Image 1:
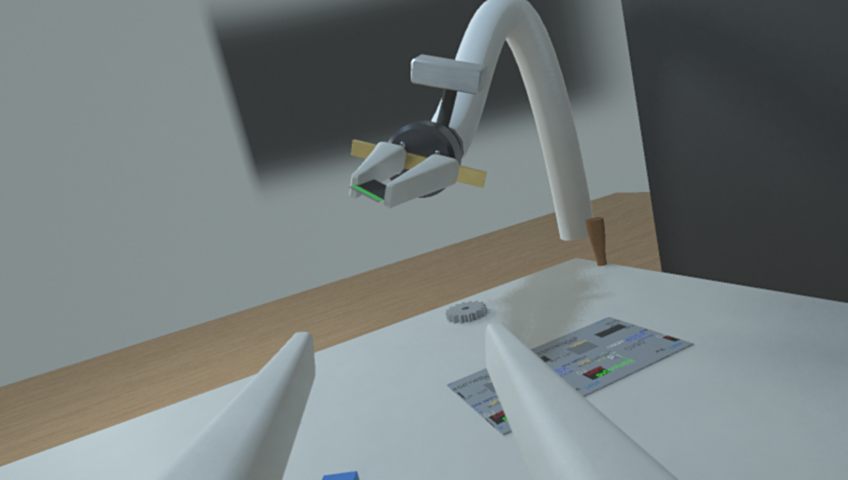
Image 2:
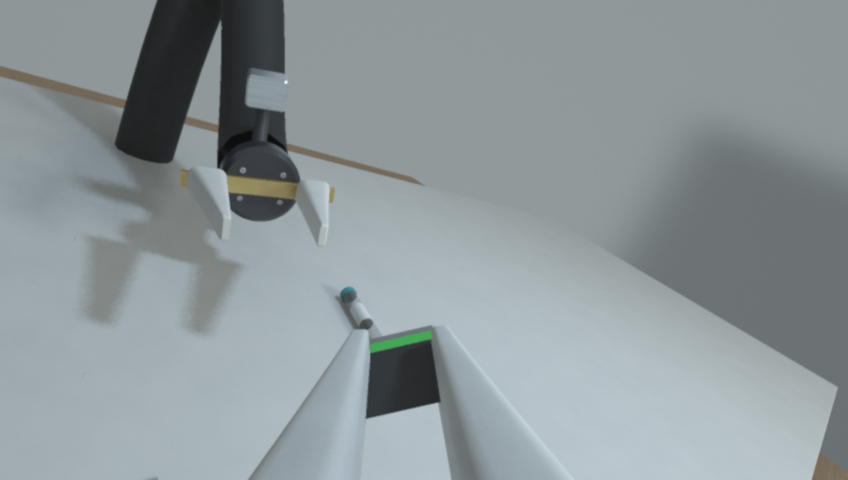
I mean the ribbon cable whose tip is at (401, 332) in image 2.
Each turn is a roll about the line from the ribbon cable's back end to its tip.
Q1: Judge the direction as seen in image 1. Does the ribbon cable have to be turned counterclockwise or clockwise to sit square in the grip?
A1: Counterclockwise
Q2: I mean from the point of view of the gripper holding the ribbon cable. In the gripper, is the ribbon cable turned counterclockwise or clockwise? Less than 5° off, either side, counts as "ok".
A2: Counterclockwise
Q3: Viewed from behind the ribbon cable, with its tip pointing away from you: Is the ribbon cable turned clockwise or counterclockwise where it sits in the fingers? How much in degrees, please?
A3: Counterclockwise, 12°
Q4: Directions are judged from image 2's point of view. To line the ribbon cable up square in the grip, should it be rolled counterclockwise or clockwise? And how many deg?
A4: Clockwise, 12°
